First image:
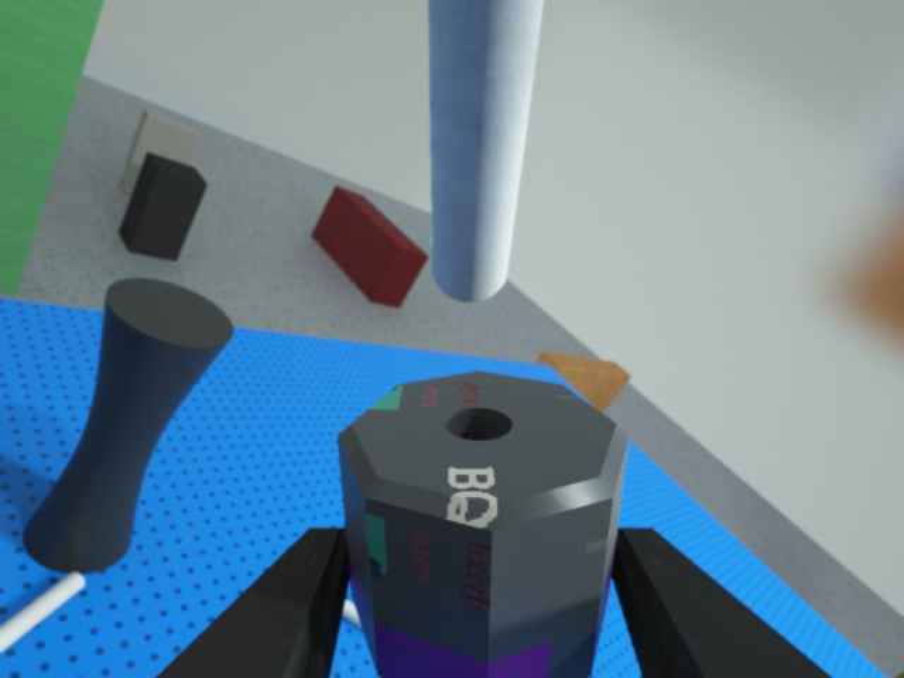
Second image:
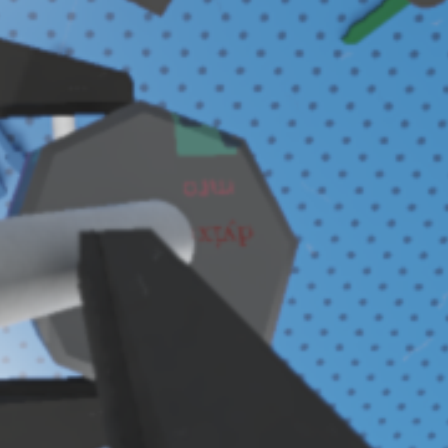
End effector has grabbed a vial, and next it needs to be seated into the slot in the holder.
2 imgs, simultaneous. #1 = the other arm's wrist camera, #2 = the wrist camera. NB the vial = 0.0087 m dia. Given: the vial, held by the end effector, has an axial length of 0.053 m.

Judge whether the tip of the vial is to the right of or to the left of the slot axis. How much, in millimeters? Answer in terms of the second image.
3.6 mm left
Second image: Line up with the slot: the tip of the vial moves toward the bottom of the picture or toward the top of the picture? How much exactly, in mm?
1.4 mm down
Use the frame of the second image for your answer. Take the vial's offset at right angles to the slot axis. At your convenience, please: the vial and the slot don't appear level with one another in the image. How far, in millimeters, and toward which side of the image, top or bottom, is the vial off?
Toward the top, 1.4 mm
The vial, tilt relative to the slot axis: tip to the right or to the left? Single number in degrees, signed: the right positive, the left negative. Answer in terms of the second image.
33
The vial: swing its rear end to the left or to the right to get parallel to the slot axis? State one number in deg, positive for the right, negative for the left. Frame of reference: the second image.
33
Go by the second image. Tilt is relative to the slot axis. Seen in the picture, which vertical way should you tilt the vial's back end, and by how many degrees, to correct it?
Up, 2°
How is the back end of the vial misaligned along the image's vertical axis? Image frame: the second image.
Tilted down
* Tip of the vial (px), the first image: (469,277)
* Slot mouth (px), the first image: (478,423)
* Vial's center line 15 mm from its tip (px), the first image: (475,170)
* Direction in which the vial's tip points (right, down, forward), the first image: [-0.02, 0.58, 0.82]
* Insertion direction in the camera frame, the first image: [0.00, 0.93, 0.38]
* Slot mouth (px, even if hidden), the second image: (155,243)
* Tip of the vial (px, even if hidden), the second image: (160,238)
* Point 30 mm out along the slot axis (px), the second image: (210,255)
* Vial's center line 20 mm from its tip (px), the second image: (87,253)
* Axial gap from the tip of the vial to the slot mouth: 21.5 mm
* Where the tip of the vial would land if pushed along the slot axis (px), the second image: (128,232)
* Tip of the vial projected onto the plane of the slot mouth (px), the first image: (467,436)
